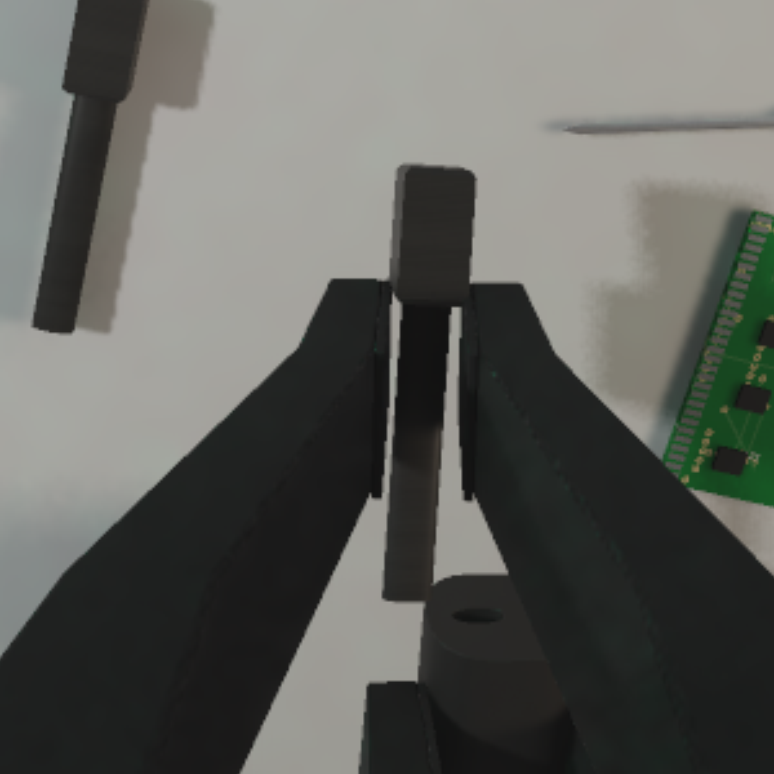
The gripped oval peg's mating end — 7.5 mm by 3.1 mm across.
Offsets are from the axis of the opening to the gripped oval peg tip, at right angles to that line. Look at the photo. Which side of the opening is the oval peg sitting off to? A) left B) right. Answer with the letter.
A

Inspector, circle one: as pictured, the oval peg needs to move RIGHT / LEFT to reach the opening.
Right

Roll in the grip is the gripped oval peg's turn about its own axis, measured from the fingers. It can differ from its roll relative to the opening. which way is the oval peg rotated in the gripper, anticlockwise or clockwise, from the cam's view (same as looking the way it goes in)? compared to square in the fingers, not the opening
anticlockwise

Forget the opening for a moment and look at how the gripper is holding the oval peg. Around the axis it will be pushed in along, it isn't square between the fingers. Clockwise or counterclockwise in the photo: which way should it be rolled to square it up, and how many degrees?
clockwise, 8 degrees

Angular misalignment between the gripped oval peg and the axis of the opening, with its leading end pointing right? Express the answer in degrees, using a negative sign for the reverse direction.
1

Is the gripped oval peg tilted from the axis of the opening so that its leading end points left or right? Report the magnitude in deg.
Right, 1 degree

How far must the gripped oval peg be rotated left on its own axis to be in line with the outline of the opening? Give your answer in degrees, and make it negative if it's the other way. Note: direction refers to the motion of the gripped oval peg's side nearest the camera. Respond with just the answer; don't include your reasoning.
-1

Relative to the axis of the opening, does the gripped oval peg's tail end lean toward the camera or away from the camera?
Away

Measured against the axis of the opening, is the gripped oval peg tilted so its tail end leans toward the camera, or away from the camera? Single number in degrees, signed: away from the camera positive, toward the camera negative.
11

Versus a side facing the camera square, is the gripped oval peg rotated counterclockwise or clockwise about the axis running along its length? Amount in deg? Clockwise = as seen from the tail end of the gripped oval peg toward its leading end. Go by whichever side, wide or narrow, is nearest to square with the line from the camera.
Counterclockwise, 9 degrees

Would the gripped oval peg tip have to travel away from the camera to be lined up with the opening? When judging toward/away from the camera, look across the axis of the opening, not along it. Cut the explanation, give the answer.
Yes

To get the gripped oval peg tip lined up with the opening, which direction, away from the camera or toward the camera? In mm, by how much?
Away, 15.1 mm

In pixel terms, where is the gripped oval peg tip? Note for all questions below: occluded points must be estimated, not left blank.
[406, 598]

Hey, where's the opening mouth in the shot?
[478, 614]

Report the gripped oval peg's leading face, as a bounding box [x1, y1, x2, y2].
[382, 593, 431, 602]

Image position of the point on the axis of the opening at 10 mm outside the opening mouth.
[483, 559]

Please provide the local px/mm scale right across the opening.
6.1

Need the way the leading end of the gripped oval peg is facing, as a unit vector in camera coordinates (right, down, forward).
[-0.07, 1.00, 0.00]

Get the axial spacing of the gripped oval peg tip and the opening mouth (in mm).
11.5 mm

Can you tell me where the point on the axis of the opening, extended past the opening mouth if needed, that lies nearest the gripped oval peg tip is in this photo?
[484, 550]

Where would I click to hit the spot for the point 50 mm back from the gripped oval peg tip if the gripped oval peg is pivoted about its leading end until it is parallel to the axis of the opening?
[433, 279]

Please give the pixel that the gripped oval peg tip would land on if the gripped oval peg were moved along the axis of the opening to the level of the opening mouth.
[401, 666]
